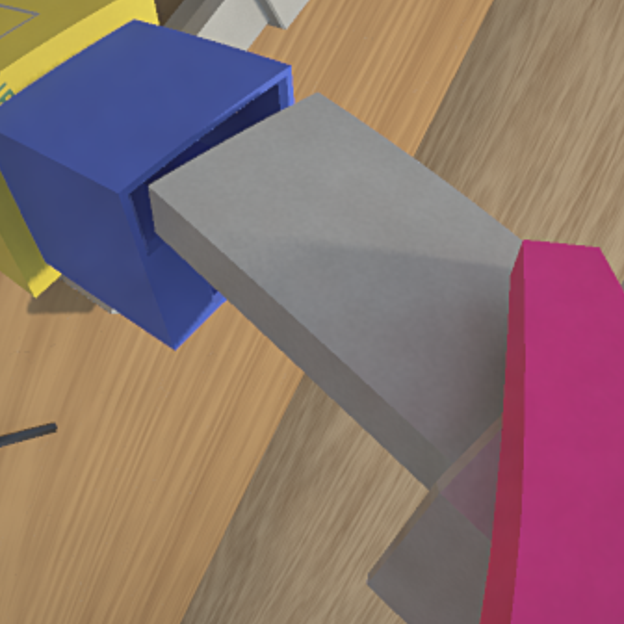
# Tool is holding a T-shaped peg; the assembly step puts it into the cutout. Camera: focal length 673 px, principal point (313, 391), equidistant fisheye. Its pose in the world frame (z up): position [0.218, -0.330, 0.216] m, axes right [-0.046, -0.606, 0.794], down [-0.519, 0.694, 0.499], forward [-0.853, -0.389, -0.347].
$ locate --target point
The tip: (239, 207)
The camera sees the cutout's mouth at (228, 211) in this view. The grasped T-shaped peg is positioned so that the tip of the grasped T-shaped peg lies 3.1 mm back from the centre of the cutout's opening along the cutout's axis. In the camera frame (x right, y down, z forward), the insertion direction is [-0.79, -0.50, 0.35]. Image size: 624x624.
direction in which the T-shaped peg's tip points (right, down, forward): [-0.70, -0.66, 0.28]
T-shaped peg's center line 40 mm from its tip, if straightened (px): (476, 333)
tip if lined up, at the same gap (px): (243, 219)
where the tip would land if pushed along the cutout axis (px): (224, 200)

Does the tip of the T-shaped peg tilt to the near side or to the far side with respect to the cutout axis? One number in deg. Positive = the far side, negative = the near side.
-1

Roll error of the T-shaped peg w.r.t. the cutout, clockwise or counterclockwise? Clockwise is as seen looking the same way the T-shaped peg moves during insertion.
clockwise

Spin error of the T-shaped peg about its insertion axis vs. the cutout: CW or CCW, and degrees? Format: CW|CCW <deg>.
CW 2

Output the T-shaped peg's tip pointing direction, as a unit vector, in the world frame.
[0.14, -0.15, -0.98]

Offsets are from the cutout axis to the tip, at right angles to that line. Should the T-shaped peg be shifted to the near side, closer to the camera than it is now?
No

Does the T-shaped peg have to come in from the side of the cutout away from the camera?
No

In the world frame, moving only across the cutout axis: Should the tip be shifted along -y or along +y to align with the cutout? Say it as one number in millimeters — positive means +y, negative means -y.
0

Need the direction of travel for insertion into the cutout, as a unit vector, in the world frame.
[0.00, 0.00, -1.00]

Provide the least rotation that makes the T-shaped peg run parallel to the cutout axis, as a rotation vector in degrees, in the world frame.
[8, 8, 0]

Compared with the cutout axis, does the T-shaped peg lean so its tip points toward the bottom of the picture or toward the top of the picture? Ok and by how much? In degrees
up, 11 degrees
